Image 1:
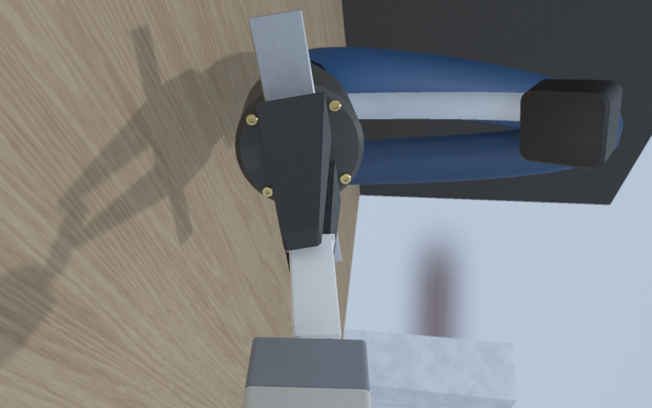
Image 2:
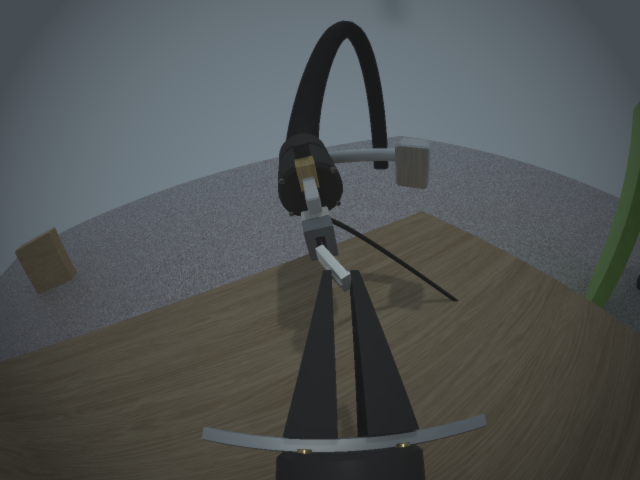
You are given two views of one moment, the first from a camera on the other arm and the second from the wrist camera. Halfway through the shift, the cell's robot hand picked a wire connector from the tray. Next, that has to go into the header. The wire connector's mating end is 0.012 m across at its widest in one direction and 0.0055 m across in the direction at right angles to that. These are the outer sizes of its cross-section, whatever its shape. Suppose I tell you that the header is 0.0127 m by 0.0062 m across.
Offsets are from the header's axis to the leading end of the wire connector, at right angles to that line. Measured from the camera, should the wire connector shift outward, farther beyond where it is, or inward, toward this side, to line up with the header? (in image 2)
Outward

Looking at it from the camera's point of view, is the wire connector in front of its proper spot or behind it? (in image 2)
front

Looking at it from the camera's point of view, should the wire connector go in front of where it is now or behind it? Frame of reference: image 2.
behind

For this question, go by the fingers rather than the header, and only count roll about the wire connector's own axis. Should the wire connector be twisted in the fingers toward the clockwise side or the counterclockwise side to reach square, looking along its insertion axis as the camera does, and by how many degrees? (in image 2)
the clockwise side, 12 degrees

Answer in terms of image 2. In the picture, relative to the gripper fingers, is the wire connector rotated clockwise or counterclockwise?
It's rotated counterclockwise.

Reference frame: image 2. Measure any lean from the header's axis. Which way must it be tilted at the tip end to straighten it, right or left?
right

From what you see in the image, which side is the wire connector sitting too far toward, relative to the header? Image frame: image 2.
The left

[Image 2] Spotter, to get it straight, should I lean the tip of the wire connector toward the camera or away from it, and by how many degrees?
Away from the camera, 5°

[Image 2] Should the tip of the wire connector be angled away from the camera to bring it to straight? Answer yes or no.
yes

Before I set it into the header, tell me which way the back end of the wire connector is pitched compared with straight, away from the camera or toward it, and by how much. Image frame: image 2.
Away from the camera by 5°
